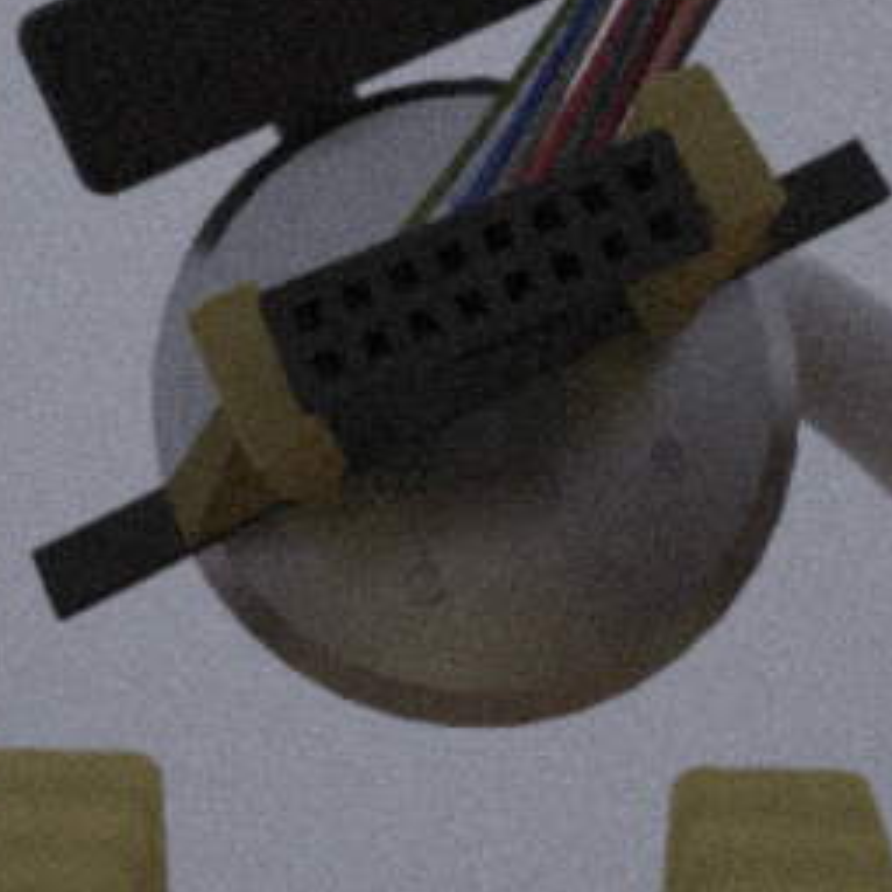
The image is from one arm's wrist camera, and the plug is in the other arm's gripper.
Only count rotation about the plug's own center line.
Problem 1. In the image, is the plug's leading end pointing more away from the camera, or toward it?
Toward

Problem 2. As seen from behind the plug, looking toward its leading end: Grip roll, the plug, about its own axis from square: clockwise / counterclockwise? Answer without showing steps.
Counterclockwise

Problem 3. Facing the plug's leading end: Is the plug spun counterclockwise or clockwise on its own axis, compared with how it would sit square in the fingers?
Clockwise

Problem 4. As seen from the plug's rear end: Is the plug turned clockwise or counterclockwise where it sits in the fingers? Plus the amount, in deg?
Counterclockwise, 4°
